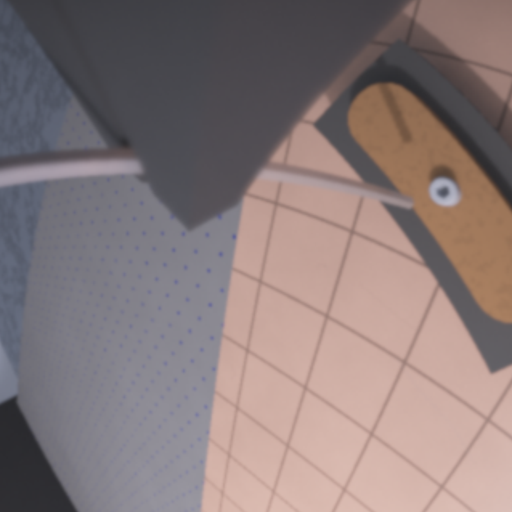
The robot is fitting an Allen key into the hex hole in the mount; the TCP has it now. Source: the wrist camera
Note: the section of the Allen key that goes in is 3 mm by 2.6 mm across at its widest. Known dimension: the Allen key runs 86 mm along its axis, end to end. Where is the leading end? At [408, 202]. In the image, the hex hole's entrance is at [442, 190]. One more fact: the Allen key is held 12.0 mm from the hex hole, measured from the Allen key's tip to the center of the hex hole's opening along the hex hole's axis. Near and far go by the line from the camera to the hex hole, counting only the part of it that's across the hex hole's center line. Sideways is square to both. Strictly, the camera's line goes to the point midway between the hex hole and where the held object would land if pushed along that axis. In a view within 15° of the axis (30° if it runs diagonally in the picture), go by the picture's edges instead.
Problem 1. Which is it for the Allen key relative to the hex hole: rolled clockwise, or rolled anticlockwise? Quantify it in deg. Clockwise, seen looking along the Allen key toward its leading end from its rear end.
Can't tell exactly from this view: probably between 15° clockwise and 17° anticlockwise. A closer look or another angle would help.
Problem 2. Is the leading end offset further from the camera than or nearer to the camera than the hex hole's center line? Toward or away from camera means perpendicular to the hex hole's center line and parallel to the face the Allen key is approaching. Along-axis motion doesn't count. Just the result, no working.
further
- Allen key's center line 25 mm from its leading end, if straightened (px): [346, 194]
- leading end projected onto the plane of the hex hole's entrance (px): [428, 205]
